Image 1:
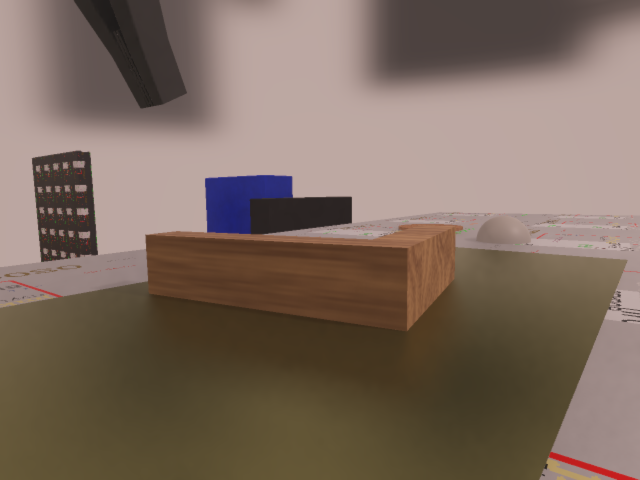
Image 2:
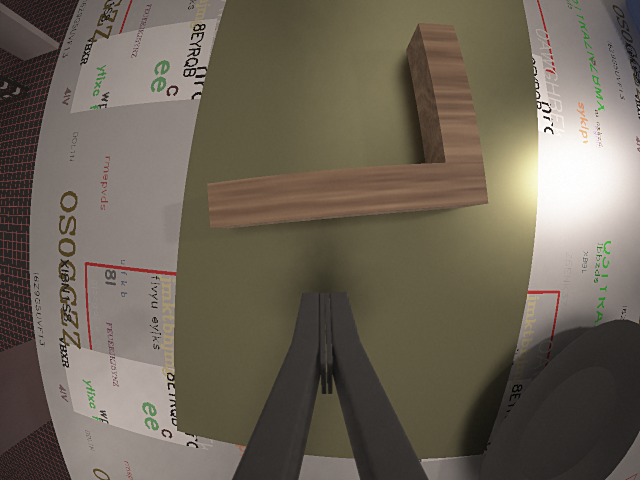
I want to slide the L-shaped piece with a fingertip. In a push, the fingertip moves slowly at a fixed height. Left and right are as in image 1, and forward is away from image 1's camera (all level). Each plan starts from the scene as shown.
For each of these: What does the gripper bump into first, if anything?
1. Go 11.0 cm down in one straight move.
The table
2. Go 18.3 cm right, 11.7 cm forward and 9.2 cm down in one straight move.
The L-shaped piece
